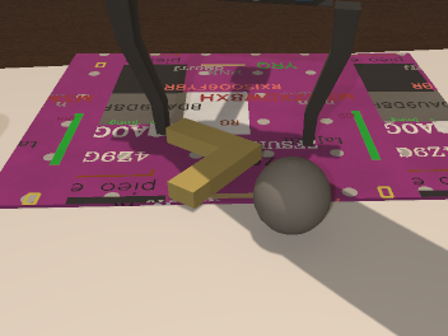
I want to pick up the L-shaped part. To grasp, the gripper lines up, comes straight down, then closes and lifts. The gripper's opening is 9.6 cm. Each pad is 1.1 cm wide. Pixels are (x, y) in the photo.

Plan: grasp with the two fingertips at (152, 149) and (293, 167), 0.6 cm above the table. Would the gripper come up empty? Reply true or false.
false
